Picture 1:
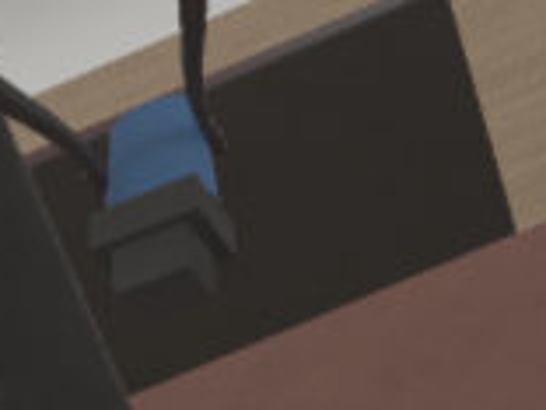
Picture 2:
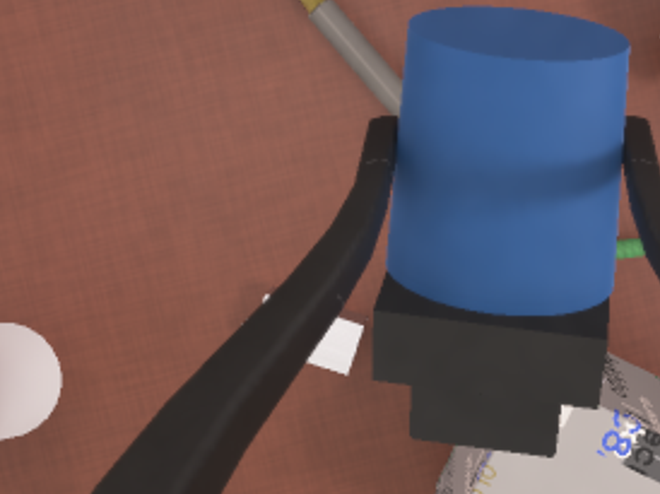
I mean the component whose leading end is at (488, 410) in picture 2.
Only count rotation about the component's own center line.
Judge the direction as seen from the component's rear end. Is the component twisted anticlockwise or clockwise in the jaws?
Clockwise
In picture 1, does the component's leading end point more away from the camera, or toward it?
Toward
